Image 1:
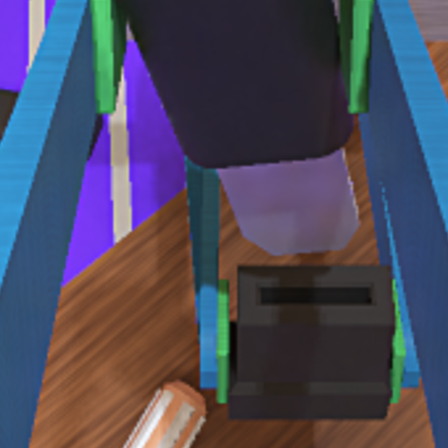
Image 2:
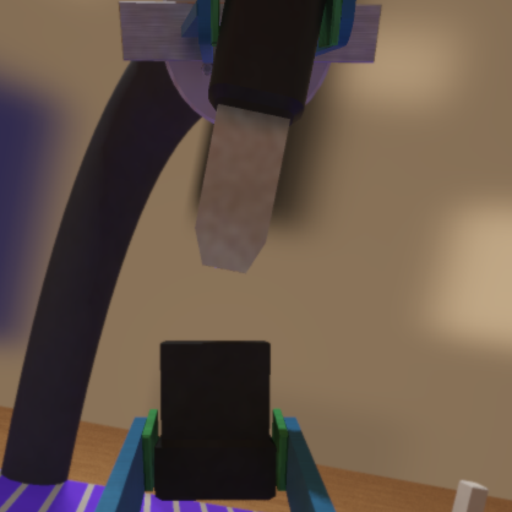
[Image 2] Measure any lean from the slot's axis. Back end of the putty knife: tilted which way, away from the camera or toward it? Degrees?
Away from the camera, 2°
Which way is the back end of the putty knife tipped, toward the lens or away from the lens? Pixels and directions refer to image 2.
Away from the lens
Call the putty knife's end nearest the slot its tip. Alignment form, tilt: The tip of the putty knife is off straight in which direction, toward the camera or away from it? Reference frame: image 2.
The tip is off straight by 2° toward the camera.
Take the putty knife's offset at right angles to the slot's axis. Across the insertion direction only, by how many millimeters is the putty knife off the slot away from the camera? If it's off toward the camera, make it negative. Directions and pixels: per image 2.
+1 mm
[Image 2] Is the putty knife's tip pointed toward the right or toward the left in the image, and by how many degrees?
Toward the left, 11°
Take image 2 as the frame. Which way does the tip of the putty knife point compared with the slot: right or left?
Left
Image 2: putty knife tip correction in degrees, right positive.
11
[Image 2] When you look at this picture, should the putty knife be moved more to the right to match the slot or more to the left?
left
